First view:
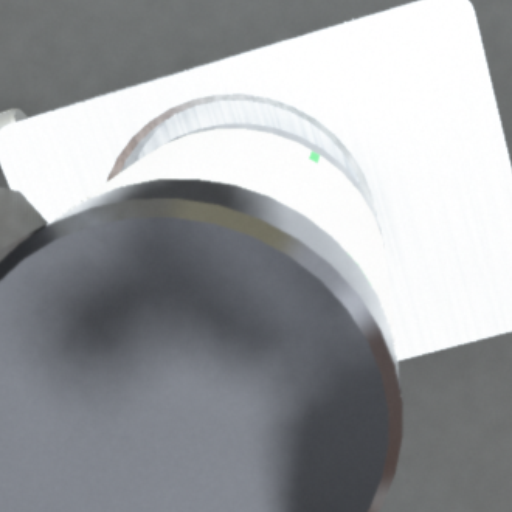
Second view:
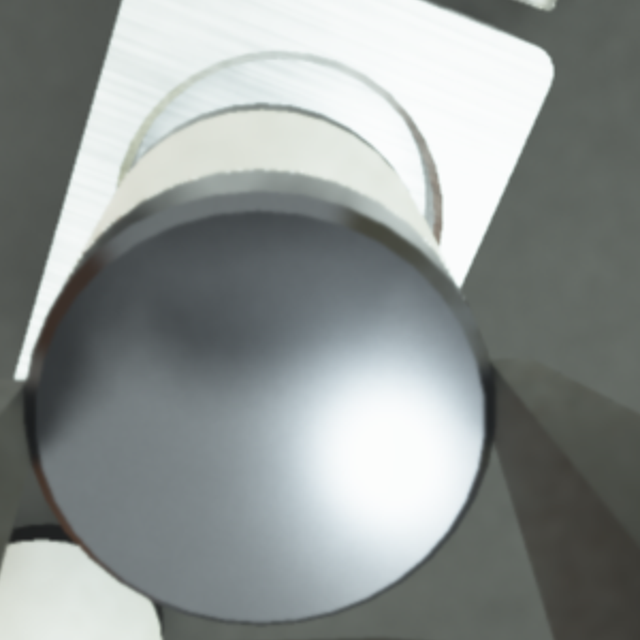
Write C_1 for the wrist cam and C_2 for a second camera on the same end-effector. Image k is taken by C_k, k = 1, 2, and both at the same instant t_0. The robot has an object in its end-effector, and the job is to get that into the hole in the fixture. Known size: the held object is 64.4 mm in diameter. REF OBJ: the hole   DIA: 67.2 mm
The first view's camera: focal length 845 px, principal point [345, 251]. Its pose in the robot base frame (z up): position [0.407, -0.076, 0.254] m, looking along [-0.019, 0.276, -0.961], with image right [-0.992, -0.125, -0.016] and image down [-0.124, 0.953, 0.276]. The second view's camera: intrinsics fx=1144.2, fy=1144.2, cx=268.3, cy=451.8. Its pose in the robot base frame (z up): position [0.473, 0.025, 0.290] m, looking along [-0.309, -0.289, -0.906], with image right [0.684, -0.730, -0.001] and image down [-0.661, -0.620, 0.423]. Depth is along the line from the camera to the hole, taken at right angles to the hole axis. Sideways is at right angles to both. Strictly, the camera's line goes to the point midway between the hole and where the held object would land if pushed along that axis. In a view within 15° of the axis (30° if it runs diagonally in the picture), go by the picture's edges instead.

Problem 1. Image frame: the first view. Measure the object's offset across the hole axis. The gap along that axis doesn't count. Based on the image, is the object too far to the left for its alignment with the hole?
No
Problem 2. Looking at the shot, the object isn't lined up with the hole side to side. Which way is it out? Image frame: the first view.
Right
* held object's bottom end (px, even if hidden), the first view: [245, 263]
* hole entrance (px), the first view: [238, 234]
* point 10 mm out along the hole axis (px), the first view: [232, 245]
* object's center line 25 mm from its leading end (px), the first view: [228, 299]
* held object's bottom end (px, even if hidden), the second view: [262, 269]
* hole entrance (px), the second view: [278, 224]
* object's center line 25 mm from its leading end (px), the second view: [262, 308]
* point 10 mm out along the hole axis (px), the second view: [278, 236]
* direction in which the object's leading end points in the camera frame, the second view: [0.00, -0.42, 0.91]
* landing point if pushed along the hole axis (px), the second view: [263, 239]
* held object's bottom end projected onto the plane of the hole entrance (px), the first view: [256, 237]
